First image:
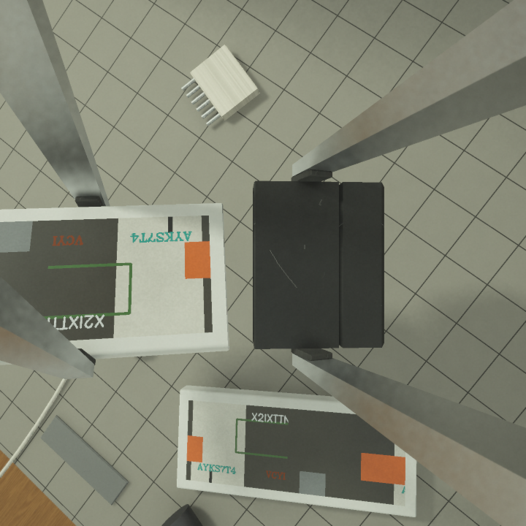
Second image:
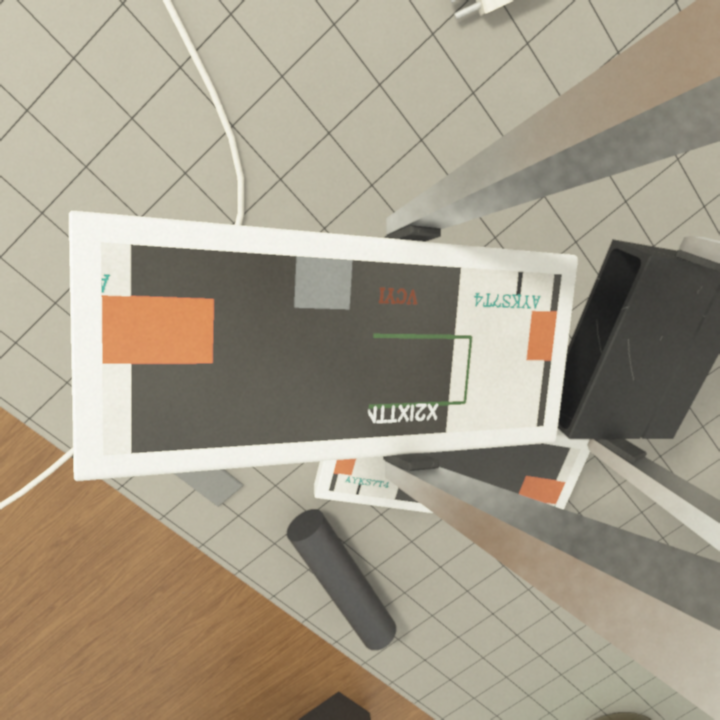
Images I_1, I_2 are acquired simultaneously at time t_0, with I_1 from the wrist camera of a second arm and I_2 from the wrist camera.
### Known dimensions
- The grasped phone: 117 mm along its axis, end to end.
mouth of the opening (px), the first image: (253, 264)
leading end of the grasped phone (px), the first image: (226, 274)
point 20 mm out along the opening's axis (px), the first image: (193, 264)
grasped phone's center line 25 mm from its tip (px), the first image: (151, 278)
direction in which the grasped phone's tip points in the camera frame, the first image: [0.99, -0.04, 0.09]
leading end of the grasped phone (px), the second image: (553, 349)
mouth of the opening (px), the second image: (589, 342)
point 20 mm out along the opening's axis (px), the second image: (530, 338)
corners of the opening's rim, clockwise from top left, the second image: (613, 246), (643, 259), (567, 431), (544, 411)
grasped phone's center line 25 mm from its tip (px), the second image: (477, 348)
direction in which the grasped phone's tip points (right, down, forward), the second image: [0.92, -0.01, 0.40]
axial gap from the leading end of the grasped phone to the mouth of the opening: 0.93 cm
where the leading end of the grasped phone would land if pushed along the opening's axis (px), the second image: (580, 350)
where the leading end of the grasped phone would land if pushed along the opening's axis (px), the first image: (253, 274)
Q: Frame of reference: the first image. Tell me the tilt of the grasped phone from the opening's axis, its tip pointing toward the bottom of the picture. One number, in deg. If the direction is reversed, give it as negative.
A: -2
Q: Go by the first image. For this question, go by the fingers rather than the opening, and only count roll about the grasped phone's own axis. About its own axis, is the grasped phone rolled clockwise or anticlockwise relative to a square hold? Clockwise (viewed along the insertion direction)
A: clockwise
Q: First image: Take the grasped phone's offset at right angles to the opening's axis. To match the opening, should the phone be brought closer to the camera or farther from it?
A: Closer
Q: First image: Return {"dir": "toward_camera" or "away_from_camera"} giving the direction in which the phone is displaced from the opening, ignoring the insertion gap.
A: {"dir": "away_from_camera"}
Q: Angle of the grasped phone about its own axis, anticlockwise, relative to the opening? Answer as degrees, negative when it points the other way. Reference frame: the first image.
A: 18
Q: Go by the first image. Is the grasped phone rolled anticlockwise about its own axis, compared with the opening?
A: yes
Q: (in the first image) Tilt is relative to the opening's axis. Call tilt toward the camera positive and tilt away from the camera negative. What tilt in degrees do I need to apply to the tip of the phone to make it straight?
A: +2°
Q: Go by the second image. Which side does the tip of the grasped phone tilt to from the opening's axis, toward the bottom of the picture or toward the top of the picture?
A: up
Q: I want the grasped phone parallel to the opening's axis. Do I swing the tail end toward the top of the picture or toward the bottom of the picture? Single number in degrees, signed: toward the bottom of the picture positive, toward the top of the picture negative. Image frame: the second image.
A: -3
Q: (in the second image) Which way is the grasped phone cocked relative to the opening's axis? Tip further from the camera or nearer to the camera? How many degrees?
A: further, 1°
